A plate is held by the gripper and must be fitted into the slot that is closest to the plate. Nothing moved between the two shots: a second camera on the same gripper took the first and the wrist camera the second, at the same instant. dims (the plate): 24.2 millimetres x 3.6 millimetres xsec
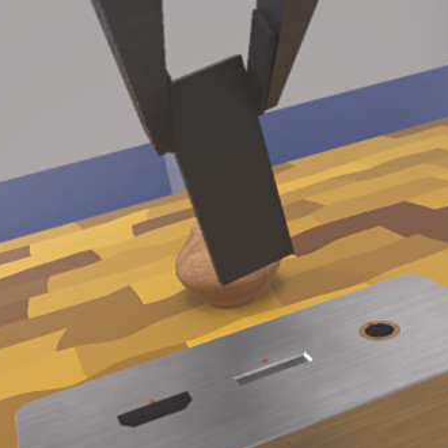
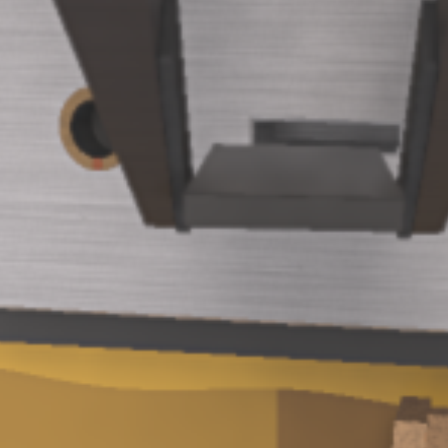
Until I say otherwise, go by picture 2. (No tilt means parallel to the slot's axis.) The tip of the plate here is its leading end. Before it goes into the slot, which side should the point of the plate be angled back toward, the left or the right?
It should be angled back toward the right.
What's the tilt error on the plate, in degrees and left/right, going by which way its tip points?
8° left
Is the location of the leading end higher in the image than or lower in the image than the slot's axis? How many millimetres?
0.2 mm lower
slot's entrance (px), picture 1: (272, 368)
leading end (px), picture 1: (257, 268)
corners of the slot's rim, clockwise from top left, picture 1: (234, 378), (303, 353), (309, 359), (240, 384)
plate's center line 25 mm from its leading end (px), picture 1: (233, 190)
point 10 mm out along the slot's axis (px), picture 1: (268, 342)
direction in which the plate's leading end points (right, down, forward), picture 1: [0.31, 0.81, 0.50]
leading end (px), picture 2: (295, 158)
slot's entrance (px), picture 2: (325, 137)
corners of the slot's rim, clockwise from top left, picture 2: (253, 120), (399, 125), (398, 154), (253, 149)
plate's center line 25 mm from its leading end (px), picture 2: (295, 178)
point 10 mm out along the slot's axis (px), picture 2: (318, 142)
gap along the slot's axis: 35.9 mm
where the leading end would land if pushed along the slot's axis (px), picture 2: (324, 138)
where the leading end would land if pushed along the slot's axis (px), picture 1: (272, 368)
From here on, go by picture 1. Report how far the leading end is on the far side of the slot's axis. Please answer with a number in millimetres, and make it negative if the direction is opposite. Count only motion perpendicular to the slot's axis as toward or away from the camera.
0.2
